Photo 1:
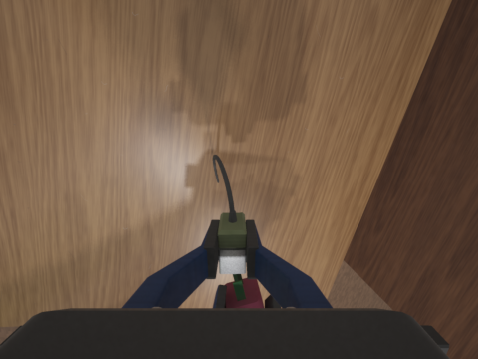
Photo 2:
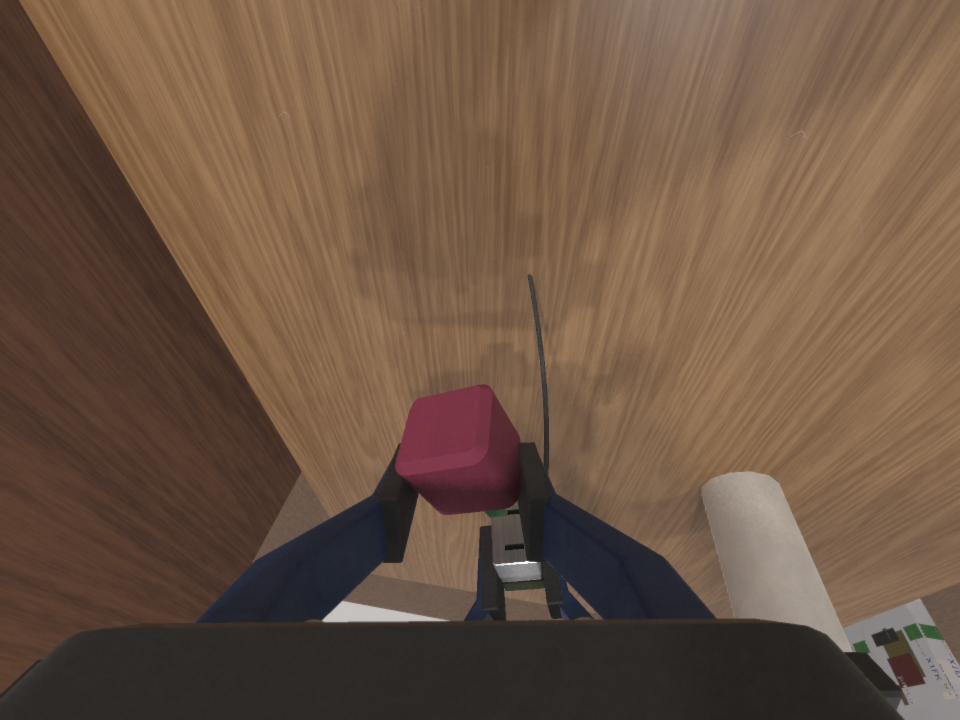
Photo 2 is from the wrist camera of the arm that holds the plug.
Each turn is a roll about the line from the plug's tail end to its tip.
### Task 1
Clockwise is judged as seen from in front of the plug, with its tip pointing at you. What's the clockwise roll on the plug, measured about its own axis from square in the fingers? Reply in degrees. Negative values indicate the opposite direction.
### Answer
-6
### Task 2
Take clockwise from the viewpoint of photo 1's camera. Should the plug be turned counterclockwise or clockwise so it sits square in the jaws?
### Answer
Clockwise
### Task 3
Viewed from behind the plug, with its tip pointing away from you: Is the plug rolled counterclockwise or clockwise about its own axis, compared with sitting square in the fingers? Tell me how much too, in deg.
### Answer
Clockwise, 6 degrees
